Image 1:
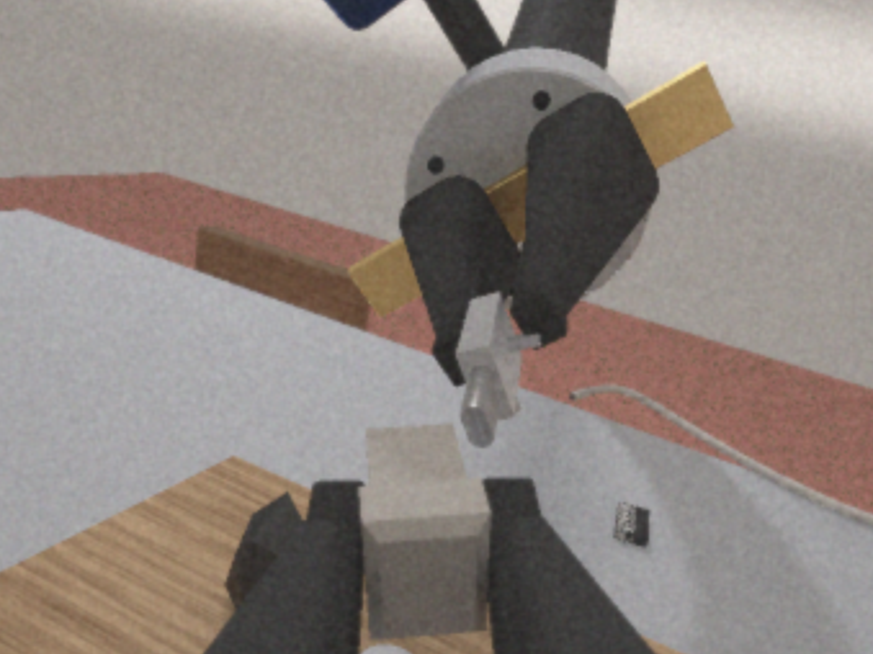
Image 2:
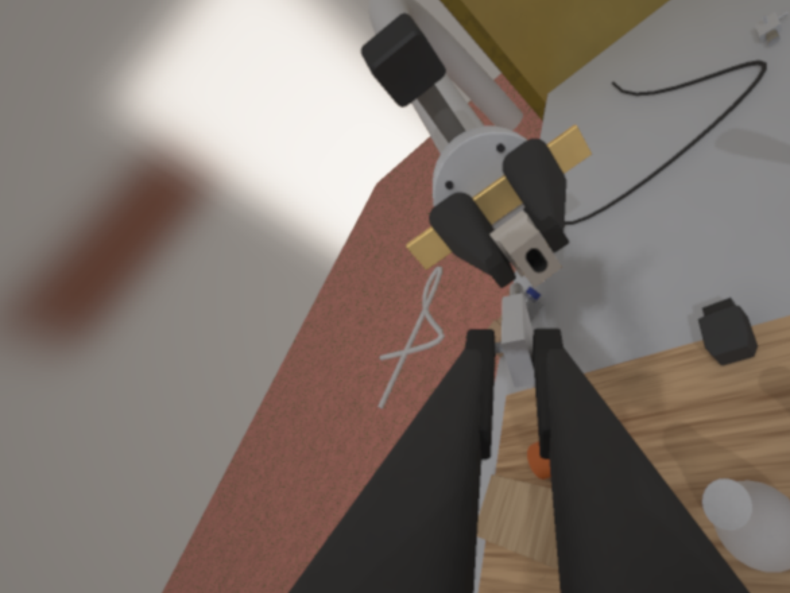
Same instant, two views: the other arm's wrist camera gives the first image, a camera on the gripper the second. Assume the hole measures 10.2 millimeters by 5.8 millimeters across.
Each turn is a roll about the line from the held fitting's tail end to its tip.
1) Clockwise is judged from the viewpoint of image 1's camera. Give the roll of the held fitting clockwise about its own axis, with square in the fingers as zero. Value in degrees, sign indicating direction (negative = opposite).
13
